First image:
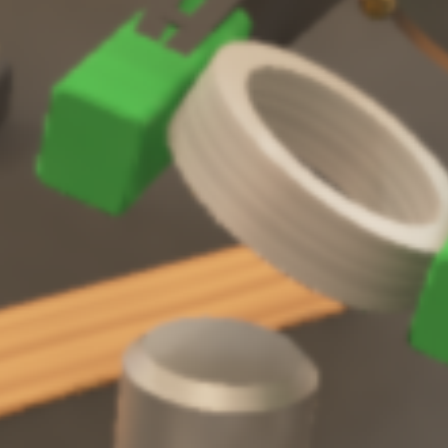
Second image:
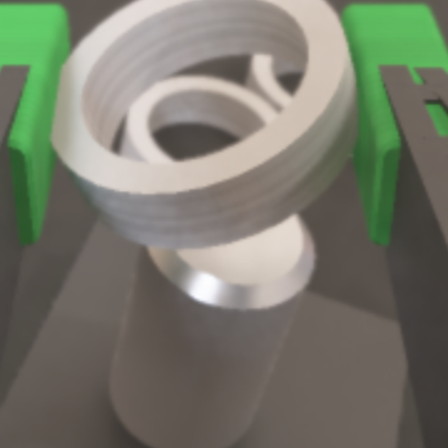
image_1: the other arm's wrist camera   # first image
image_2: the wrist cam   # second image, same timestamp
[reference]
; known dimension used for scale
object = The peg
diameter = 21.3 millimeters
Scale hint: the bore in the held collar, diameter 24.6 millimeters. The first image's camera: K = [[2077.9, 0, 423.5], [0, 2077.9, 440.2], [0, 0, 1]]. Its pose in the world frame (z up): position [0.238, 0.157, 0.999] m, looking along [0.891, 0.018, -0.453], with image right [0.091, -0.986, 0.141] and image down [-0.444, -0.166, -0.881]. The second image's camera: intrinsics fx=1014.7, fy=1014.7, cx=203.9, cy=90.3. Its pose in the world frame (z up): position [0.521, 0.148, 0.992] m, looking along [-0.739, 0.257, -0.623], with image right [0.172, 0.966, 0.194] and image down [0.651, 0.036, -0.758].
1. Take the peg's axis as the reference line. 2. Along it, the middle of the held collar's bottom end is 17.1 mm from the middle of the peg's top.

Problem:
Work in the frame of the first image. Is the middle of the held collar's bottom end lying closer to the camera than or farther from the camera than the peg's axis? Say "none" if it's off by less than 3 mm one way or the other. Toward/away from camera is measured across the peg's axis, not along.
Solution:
none
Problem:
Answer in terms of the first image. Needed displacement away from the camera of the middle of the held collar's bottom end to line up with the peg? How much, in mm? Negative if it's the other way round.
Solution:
-0.5
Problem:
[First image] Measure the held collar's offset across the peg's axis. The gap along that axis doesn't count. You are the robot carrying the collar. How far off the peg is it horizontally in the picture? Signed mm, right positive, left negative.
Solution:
+6.2 mm
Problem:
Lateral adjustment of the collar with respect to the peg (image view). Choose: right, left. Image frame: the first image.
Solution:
Left
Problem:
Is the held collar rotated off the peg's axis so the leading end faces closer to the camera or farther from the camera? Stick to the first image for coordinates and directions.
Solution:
Farther
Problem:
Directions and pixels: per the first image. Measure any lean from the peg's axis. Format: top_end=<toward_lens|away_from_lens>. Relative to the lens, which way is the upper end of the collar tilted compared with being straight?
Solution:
top_end=toward_lens
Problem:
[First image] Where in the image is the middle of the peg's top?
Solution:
[222, 350]
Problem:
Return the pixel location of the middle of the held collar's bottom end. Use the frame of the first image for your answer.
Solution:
[297, 208]
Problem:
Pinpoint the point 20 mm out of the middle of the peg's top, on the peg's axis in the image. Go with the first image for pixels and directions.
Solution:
[241, 177]
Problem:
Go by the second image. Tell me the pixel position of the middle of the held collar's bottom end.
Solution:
[216, 131]
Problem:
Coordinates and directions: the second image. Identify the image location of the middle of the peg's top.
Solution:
[233, 228]
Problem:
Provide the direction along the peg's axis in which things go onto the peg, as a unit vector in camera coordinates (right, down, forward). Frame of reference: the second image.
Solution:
[-0.19, 0.76, 0.62]
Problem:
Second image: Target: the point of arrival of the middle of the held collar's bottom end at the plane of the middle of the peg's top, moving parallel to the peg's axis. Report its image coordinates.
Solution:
[187, 236]
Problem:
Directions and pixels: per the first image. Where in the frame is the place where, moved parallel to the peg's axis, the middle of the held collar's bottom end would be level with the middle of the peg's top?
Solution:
[279, 354]
